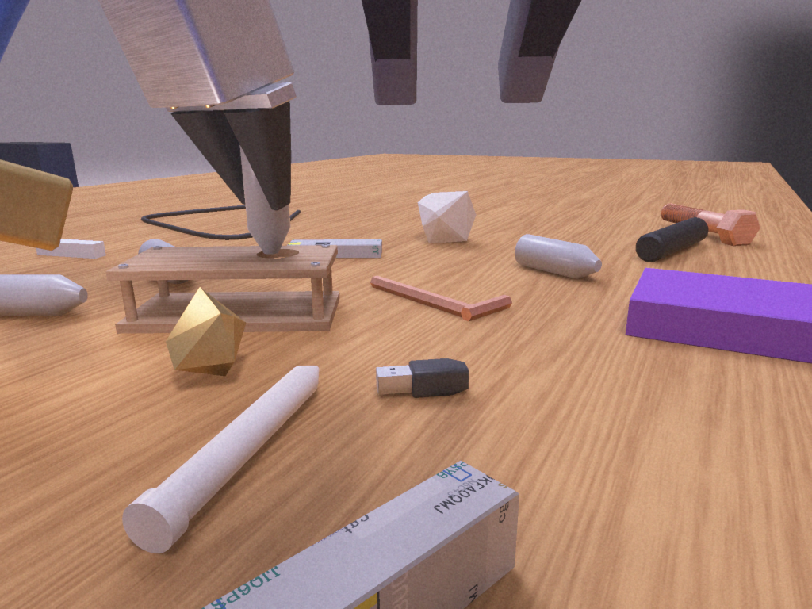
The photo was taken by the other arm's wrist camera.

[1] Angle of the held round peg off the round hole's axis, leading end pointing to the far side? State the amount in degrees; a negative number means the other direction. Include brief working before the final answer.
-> If it were straight, the held round peg would be seen about 78° from end-on
It's seen about 78° from end-on
Its tail end leans 78 - 78 = 0°
Answer: 0

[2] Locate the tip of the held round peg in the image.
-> (271, 252)

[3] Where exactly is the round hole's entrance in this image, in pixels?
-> (277, 253)

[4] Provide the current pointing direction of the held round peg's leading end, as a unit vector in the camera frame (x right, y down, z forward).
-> [0.01, 0.95, 0.31]

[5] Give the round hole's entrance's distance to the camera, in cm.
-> 29.1 cm

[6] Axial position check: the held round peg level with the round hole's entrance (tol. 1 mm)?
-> yes

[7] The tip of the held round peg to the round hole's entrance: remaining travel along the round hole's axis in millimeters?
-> 0.1 mm

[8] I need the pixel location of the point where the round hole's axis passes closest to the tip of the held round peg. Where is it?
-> (277, 253)

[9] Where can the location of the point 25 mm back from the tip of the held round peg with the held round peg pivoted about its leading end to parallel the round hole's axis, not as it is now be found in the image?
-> (267, 201)

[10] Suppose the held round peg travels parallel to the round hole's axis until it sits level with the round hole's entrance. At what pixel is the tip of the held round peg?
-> (271, 252)

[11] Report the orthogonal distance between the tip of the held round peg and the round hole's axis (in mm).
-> 3.7 mm
